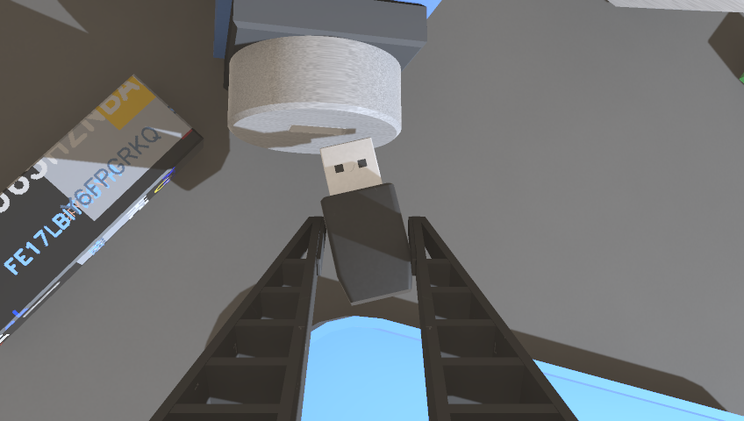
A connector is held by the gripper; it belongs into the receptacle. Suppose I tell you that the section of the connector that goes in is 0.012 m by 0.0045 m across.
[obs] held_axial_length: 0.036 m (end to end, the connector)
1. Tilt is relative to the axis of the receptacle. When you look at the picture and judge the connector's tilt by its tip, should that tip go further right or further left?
The tip should go further right.
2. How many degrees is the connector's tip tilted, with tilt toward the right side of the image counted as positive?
-13°
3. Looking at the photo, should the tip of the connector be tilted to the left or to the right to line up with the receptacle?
To the right.
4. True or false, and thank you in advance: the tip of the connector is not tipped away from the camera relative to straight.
False
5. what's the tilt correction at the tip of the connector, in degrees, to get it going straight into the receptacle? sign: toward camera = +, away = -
+4°
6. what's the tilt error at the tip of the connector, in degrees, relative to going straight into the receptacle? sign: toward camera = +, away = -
-4°
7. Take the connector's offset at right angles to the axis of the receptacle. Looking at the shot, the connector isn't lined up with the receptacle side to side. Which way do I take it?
Left
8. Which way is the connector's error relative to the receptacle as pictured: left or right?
Right
